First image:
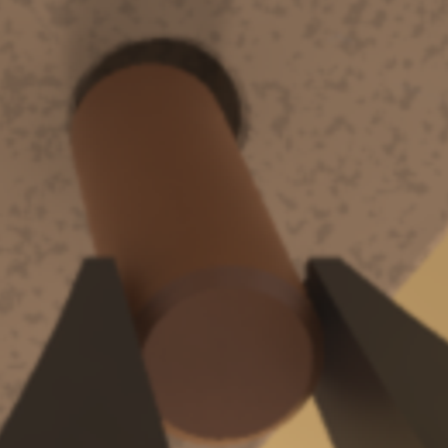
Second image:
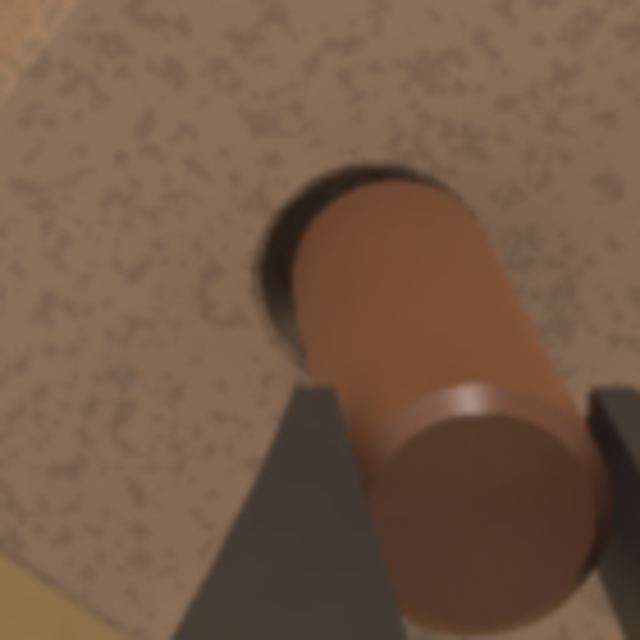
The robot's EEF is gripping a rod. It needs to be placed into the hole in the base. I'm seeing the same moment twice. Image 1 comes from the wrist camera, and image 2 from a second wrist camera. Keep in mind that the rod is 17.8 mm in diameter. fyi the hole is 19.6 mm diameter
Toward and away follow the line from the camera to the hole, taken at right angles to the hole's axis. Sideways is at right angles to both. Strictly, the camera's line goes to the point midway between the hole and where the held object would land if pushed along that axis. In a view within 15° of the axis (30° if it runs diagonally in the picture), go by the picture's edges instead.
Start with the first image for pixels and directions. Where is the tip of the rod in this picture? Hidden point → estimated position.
(145, 132)

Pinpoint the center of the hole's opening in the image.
(158, 121)

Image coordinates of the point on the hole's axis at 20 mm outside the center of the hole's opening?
(181, 181)

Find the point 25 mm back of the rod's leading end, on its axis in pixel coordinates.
(176, 221)

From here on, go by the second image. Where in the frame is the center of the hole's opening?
(371, 277)

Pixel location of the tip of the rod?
(392, 274)

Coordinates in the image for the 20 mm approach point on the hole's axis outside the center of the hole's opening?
(398, 359)

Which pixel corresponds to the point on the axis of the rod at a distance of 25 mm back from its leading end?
(426, 368)

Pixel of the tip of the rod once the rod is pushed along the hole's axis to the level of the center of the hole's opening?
(390, 268)

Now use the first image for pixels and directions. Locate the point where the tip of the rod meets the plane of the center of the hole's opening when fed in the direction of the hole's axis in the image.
(144, 127)

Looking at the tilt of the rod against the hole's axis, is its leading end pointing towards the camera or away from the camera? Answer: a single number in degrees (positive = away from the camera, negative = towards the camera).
-2

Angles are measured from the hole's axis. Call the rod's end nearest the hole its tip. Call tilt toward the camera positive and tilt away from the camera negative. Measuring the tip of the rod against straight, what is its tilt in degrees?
+2°

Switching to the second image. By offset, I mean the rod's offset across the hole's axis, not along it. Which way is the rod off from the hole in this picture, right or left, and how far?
Right, 1.8 mm

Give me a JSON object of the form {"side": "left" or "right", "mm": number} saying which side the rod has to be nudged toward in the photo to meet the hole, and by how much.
{"side": "left", "mm": 1.8}
